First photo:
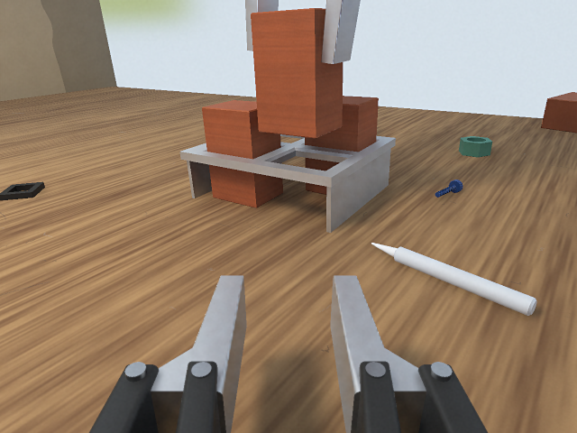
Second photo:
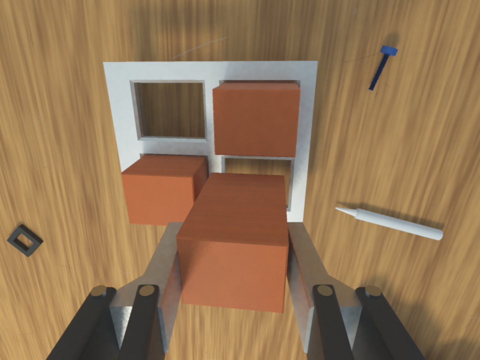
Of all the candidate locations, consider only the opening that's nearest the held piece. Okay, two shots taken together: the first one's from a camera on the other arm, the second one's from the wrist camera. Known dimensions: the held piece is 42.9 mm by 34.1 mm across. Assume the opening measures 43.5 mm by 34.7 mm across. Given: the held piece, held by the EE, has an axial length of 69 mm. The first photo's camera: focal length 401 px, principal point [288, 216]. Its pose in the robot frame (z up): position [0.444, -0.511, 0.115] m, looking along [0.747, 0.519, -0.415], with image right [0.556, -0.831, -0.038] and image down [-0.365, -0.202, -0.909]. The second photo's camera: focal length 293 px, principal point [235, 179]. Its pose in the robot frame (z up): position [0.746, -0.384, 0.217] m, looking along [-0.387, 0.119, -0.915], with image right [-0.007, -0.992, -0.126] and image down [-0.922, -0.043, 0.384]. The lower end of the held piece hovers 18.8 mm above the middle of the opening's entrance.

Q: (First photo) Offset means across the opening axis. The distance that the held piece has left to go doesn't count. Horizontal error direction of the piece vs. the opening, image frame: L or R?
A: L
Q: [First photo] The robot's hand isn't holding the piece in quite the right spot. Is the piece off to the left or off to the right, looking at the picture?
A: It's off to the left.
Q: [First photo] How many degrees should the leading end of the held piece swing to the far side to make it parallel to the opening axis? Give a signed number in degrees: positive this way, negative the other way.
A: 0
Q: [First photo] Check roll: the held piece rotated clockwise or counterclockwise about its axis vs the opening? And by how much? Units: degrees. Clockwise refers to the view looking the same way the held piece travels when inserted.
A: 0 degrees
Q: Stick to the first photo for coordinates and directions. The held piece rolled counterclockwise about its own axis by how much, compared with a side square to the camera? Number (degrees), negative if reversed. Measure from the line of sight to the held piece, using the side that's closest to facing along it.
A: -33
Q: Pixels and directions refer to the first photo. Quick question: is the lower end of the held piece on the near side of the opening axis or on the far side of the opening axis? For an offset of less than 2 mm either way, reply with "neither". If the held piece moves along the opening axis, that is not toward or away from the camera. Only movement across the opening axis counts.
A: neither
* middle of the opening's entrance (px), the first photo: [308, 157]
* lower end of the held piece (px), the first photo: [300, 129]
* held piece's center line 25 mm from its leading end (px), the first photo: [299, 90]
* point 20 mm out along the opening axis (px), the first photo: [308, 128]
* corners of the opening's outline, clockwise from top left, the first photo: [267, 160], [295, 148], [349, 155], [324, 169]
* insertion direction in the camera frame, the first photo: [0.04, 0.91, 0.42]
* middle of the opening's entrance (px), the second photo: [256, 184]
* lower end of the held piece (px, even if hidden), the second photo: [247, 199]
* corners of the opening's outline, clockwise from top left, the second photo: [223, 158], [291, 161], [288, 209], [225, 205]
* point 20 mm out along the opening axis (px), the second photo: [254, 197]
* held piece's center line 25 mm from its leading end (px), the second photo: [242, 220]
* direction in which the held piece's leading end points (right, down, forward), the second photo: [0.13, -0.38, 0.91]
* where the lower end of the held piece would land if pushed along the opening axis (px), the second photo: [249, 186]
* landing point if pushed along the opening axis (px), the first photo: [301, 157]
